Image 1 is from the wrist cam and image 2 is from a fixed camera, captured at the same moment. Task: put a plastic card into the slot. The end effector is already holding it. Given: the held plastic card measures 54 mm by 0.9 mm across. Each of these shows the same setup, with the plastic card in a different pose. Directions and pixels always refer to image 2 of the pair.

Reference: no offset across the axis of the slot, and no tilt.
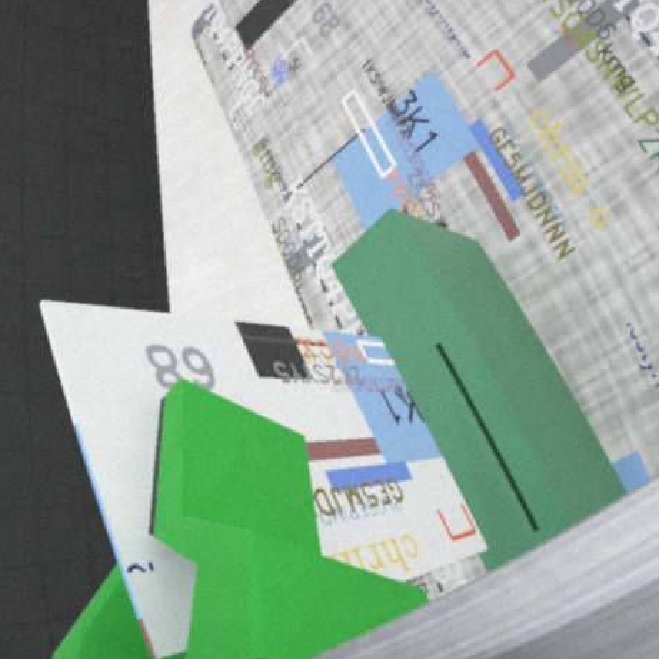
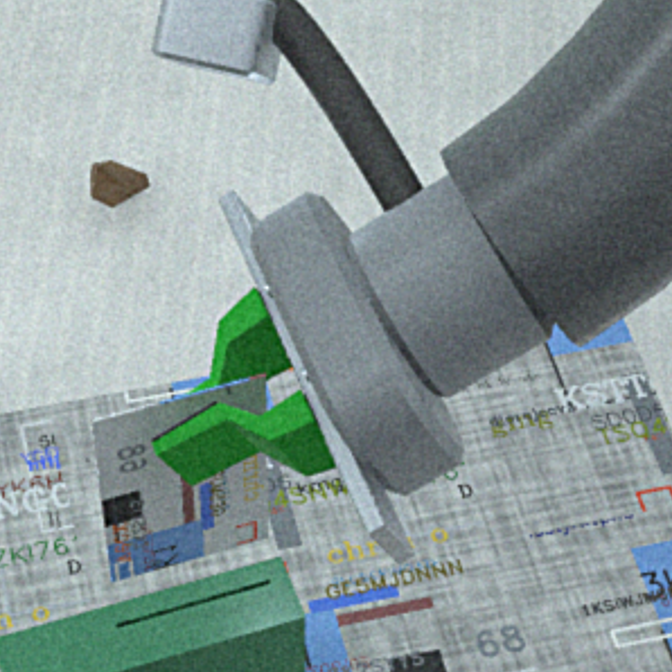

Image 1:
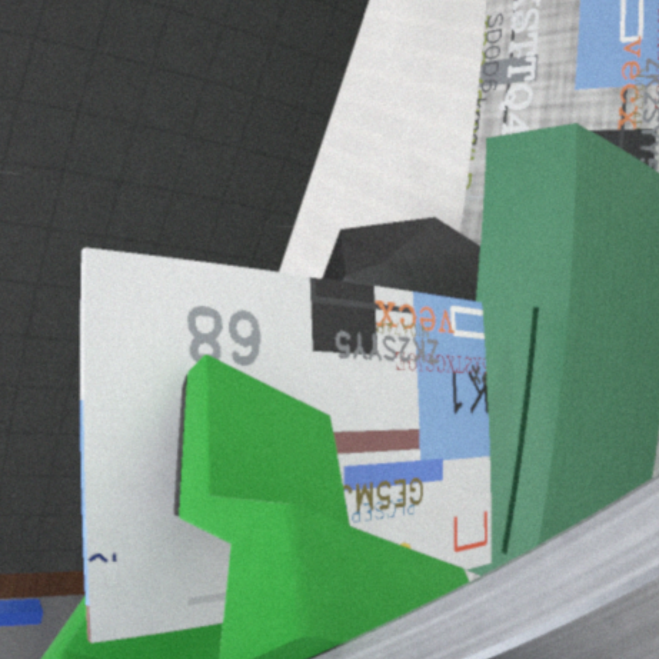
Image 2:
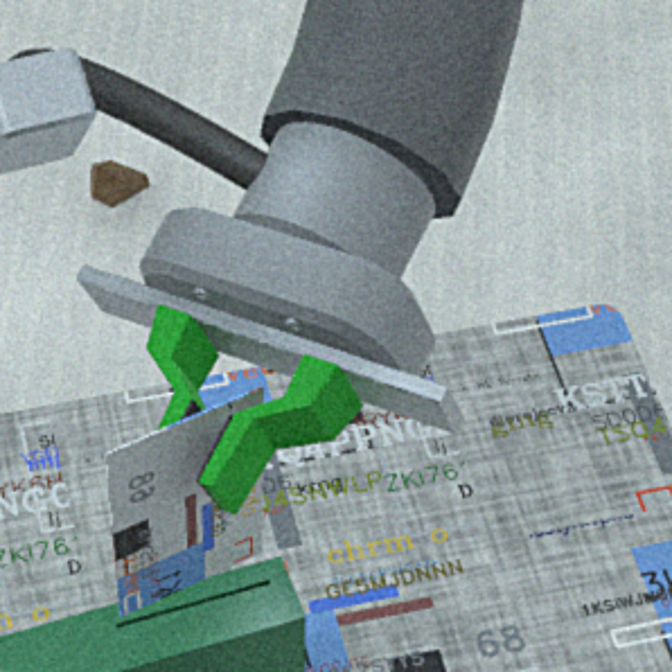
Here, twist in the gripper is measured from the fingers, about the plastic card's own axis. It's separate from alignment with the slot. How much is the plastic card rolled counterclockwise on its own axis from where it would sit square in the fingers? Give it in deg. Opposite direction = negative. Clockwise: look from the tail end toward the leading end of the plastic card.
-29
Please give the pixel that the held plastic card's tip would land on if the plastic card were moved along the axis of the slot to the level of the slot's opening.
(193, 603)

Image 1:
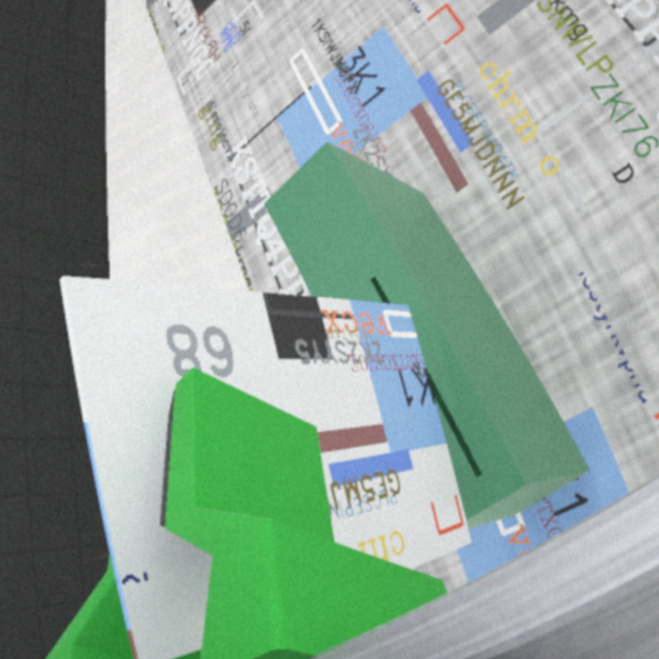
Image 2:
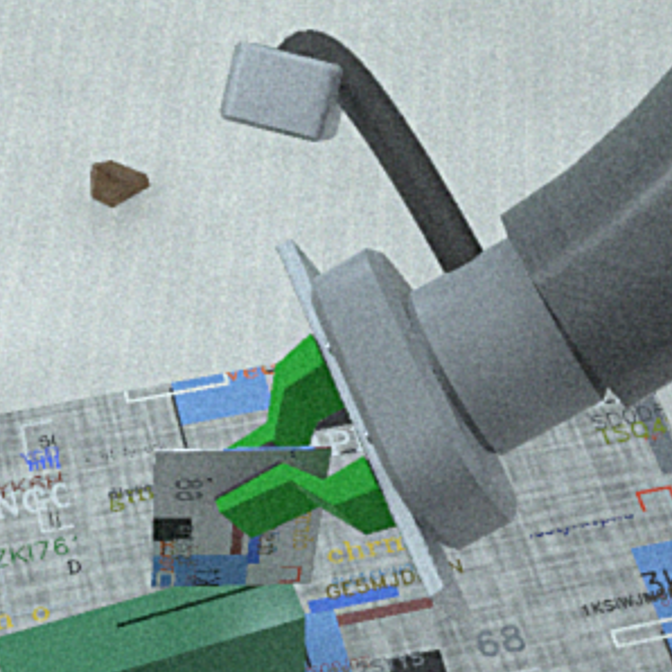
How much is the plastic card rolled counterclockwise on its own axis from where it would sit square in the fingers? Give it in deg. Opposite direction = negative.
-15
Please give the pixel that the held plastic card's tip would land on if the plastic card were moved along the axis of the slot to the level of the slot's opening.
(231, 593)

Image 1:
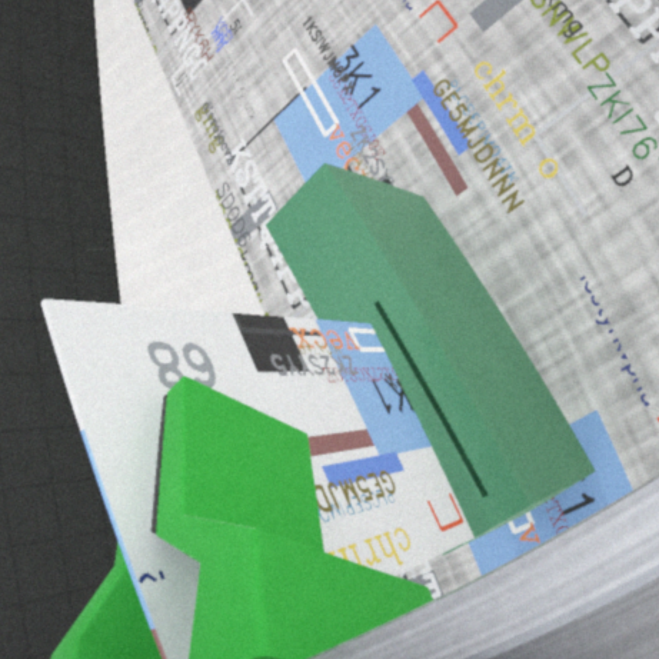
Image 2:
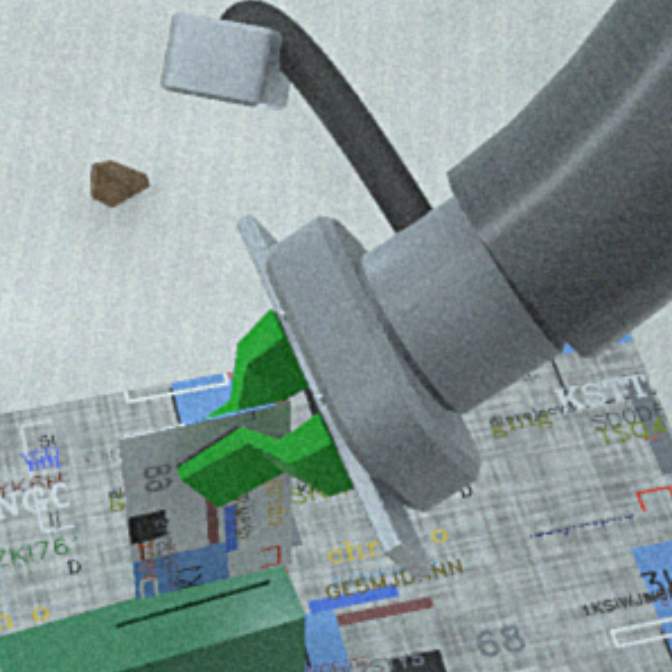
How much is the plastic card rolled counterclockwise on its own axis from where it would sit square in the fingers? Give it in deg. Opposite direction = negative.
-3
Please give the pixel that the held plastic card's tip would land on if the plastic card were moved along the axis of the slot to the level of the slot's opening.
(215, 598)
